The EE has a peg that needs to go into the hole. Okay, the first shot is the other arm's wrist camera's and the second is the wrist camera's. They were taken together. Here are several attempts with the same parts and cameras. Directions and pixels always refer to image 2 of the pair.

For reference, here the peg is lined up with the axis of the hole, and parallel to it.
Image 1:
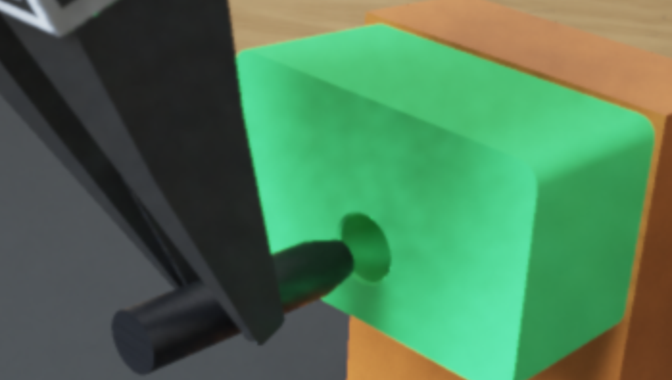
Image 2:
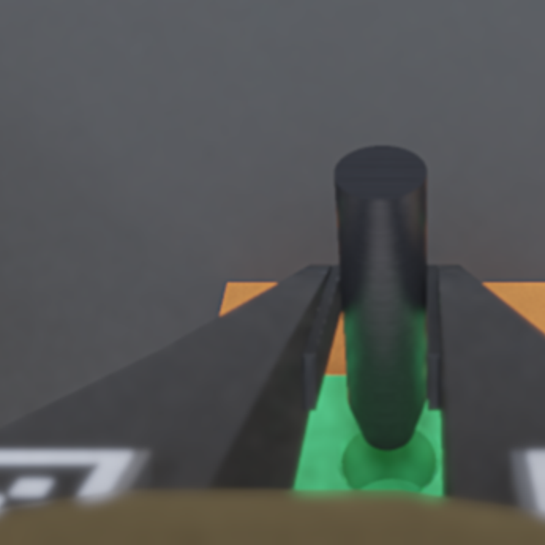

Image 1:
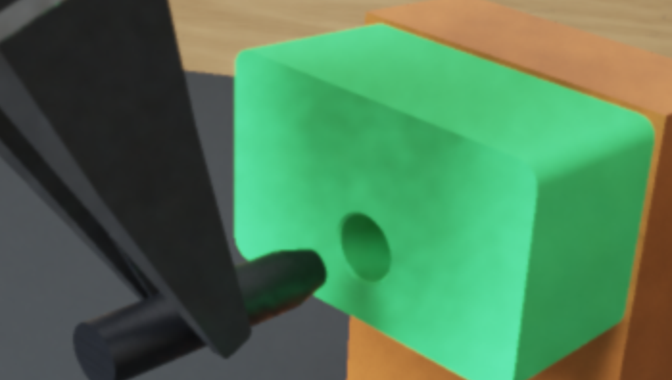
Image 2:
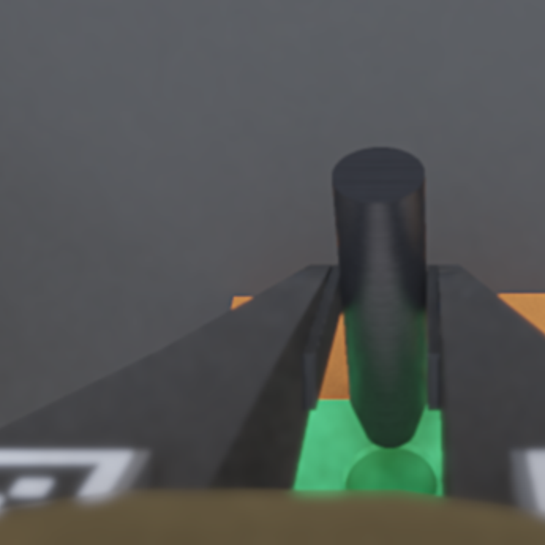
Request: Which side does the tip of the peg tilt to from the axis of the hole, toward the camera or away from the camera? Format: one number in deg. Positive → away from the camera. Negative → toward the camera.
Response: 0
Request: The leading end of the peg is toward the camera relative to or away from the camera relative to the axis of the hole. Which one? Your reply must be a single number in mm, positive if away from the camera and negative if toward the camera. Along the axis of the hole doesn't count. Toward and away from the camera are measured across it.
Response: 0
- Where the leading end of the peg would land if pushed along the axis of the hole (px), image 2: (393,482)
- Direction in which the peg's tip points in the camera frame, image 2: [0.01, 0.83, 0.56]

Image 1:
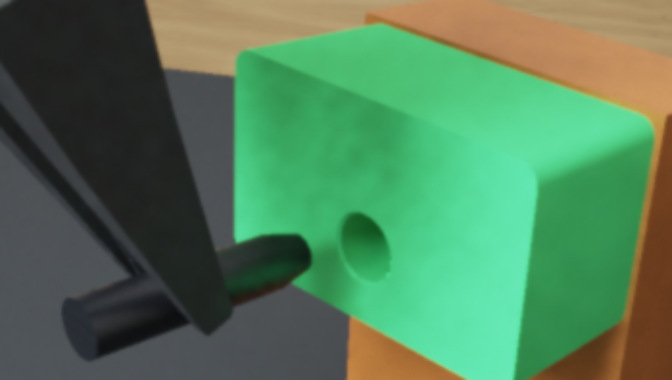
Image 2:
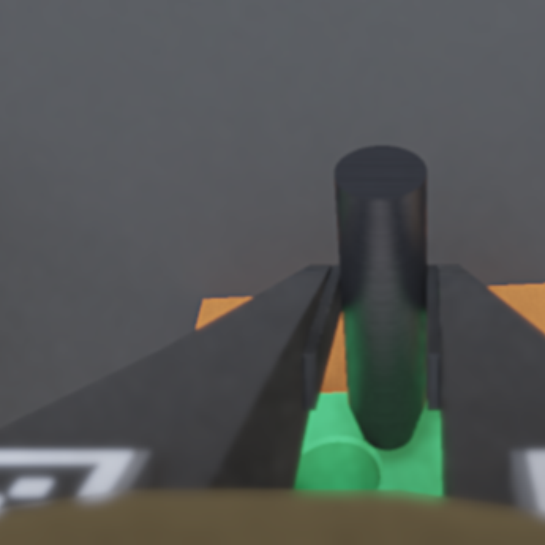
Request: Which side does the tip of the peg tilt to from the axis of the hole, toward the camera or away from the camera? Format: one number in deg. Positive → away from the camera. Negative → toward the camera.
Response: 0
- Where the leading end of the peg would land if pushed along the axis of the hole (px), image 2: (392,467)
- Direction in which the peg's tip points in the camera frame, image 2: [0.00, 0.84, 0.54]

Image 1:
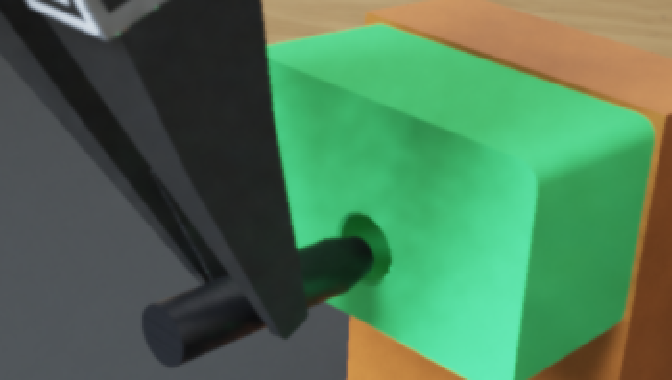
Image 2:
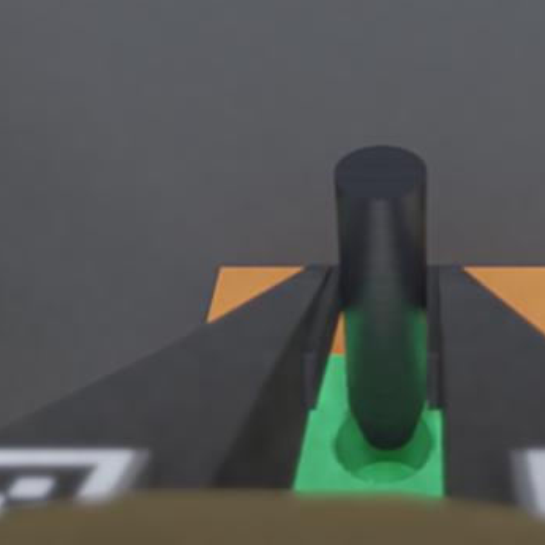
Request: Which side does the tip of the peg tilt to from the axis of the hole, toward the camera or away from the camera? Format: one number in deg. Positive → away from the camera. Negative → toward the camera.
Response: 0
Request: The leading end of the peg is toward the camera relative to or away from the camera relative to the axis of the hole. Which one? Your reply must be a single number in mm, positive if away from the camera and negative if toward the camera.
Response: 2
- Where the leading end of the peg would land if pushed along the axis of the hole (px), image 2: (388,429)
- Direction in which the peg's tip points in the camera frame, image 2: [0.00, 0.84, 0.54]

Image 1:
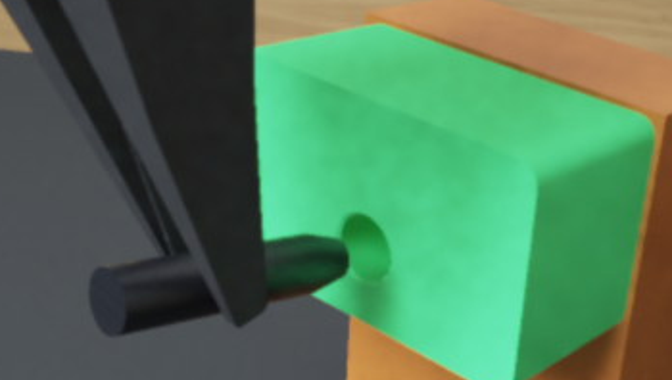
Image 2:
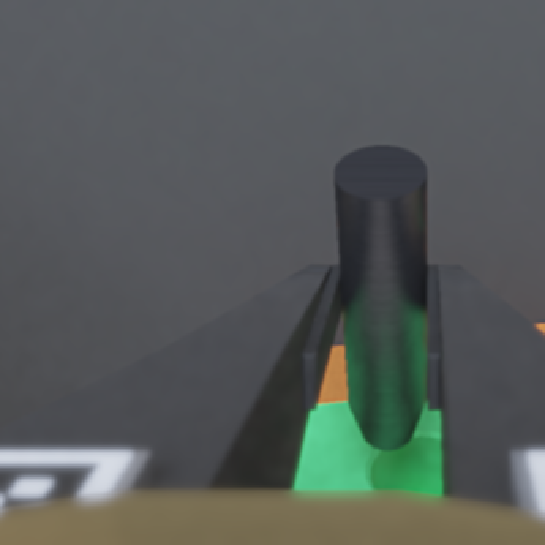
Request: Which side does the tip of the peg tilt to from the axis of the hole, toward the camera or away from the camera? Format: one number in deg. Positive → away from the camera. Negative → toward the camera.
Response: 8
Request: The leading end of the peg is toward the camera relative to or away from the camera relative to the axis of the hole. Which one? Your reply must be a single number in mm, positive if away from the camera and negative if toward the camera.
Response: -3
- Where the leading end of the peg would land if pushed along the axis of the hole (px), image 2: (395,481)
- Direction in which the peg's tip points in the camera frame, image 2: [0.00, 0.84, 0.54]
